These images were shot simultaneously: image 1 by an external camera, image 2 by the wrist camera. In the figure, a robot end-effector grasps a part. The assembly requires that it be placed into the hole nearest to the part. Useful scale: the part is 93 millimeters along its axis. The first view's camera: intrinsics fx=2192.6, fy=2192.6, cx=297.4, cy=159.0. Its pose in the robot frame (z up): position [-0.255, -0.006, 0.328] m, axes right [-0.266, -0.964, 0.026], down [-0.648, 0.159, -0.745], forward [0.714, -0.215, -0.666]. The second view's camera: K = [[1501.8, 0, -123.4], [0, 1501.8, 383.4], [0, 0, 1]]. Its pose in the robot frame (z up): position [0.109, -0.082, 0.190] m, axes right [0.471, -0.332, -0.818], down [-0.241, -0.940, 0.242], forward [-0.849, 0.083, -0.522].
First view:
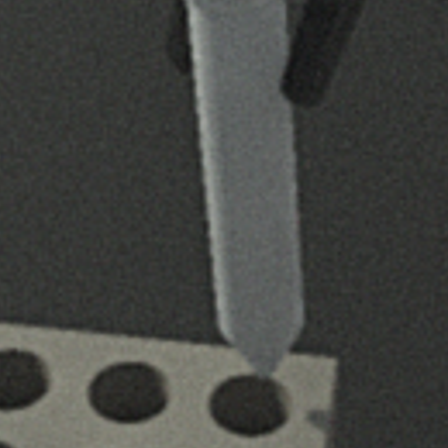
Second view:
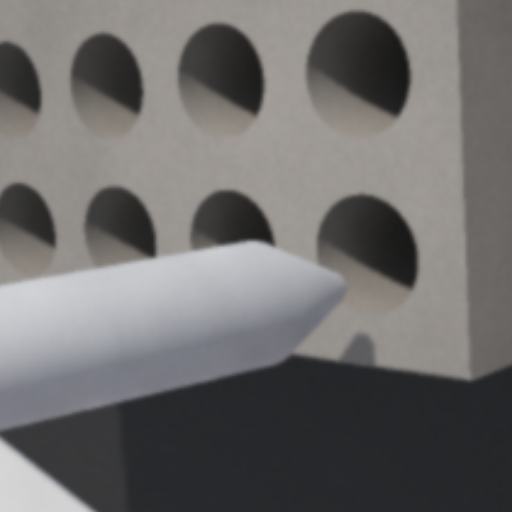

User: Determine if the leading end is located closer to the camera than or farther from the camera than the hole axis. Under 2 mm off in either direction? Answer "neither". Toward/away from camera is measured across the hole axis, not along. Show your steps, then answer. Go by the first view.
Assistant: The first view: leading end at (265, 370), hole at (250, 404)
The second view: leading end at (334, 287), hole at (365, 255)
Let g be the gap along the axis, d the offset away from the first view's camera, and s the offset to the right in the first view
s ≈ 2.3 mm
In the first view it looks 5.9 mm out along the axis: 0.67 g + 0.75 d = 5.9
In the second view it looks 4.3 mm out along the axis: 0.64 g - 0.75 d + 0.14 s = 4.3
Solving: g = 7.5 mm, d = 1.1 mm
Answer: neither

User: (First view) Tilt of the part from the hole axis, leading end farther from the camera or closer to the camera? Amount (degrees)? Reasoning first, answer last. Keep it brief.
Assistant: Leading end at (265, 370)
50 mm back along its center line: (248, 154)
If it were straight, that would be at (270, 149)
The difference has a component of 4.9 px closer to the camera
At about 4.31 px/mm, that's 4.9 / 4.31 = 1.1 mm
Its rear end leans asin(1.1 / 50) = 1° that way, so its leading end points farther from the camera
Answer: 1° farther
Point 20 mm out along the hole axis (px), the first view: (252, 323)
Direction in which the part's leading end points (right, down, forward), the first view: [0.04, 0.73, 0.68]
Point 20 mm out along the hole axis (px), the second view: (249, 290)
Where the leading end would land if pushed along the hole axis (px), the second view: (377, 274)
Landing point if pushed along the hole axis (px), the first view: (264, 399)
